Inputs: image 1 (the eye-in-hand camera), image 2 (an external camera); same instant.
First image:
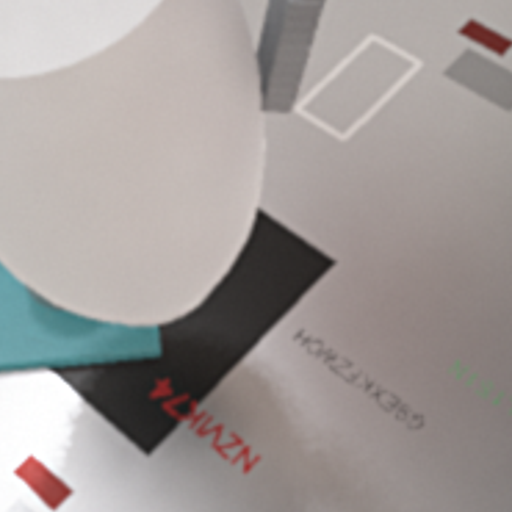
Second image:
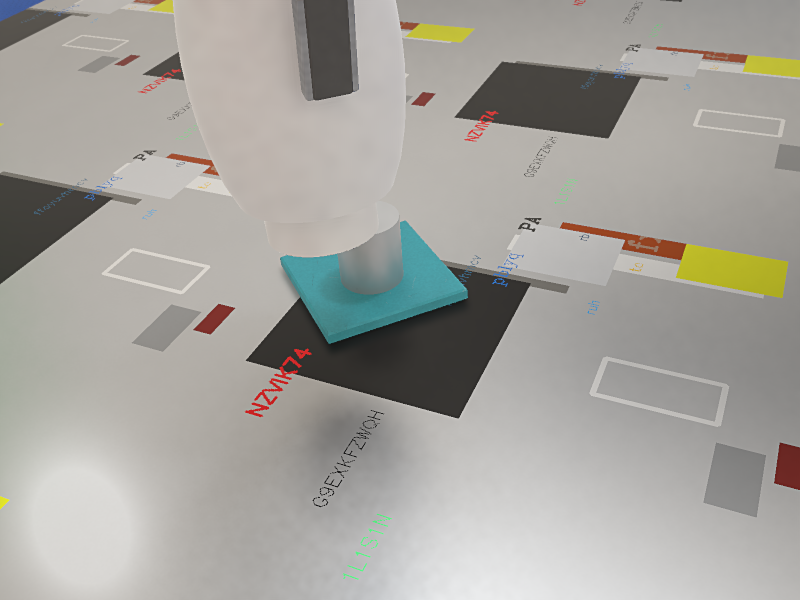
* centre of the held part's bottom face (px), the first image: (148, 259)
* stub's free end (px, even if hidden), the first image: (52, 224)
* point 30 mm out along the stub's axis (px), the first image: (31, 142)
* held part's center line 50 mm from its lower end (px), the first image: (89, 102)
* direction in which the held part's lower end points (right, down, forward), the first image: [0.24, 0.46, 0.86]
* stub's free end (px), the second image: (366, 217)
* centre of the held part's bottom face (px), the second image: (323, 231)
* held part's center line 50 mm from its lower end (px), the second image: (292, 48)
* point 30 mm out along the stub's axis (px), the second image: (357, 128)
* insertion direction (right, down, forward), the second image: [0.06, 0.79, 0.61]
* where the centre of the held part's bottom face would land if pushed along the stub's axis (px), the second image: (329, 269)
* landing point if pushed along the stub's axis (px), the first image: (152, 290)
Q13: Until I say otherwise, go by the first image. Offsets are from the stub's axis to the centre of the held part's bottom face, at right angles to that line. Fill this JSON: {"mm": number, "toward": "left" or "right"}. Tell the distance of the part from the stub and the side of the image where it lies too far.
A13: {"mm": 18.9, "toward": "right"}
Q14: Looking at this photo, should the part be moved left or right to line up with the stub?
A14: It should be moved left.
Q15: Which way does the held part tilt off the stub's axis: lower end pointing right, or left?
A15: right
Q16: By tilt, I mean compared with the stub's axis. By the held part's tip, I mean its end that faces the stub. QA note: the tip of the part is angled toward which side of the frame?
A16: Right
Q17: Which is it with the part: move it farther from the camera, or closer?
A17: Move it farther from the camera, 21.7 mm.
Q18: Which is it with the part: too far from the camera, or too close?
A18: Too close to the camera, 21.7 mm.
